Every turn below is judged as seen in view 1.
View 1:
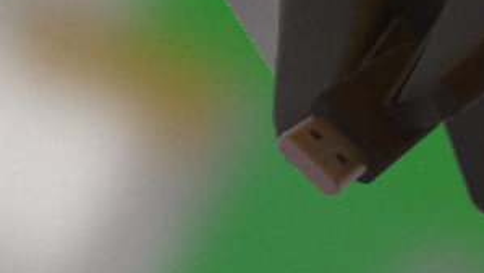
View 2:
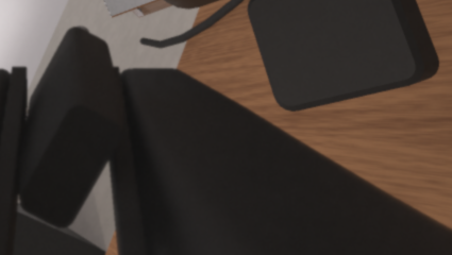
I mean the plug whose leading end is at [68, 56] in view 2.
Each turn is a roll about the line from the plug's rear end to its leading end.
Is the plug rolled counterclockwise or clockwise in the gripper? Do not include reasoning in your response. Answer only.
Counterclockwise
